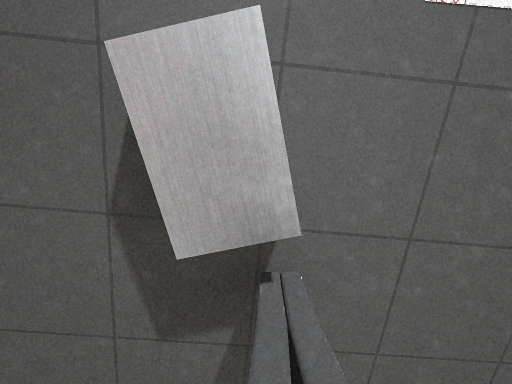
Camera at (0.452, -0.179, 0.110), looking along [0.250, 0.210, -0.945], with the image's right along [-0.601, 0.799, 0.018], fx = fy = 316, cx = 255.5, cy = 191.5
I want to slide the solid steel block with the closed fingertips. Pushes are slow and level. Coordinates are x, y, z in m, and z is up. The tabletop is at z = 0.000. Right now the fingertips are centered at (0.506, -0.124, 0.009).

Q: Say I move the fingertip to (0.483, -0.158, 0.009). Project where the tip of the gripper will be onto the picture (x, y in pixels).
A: (245, 200)

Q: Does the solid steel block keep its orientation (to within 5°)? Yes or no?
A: Yes
